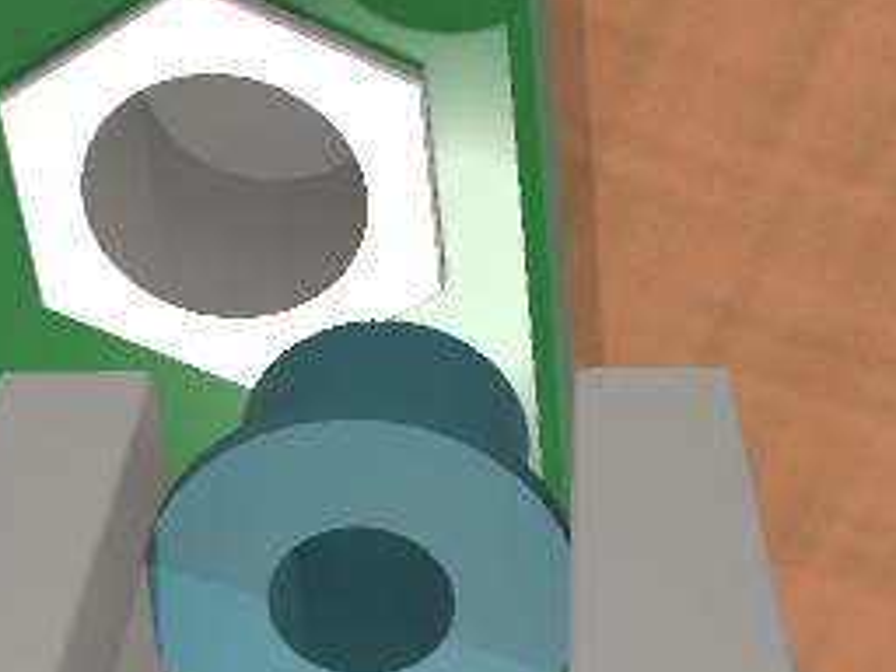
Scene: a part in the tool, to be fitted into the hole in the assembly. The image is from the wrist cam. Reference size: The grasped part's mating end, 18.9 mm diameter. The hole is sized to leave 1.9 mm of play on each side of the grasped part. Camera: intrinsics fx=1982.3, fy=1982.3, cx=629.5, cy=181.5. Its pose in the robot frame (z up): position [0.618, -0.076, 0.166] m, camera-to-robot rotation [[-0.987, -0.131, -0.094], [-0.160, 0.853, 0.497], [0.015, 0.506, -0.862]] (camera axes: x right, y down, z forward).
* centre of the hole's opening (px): (225, 200)
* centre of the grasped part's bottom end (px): (386, 443)
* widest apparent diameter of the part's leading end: 289 px
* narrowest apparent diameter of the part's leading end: 238 px
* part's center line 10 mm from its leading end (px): (371, 536)
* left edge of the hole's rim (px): (81, 168)
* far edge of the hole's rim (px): (202, 315)
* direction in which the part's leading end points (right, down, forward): [-0.02, -0.45, 0.89]
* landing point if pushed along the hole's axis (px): (421, 200)
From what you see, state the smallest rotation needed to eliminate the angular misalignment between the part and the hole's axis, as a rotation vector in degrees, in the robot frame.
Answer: [-4, 0, 0]
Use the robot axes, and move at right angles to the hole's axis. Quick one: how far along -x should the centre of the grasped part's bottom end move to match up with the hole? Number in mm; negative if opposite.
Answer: -15.3
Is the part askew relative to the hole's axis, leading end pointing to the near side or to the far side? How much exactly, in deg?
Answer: 3.7° to the far side
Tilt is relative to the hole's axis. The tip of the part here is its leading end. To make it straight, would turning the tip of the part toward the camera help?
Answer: Yes
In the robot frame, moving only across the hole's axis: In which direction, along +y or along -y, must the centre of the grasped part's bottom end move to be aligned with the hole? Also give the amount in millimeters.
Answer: 2.3 mm +y
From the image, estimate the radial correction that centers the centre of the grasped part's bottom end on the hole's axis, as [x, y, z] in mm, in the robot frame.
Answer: [15.3, 2.3, 0.0]
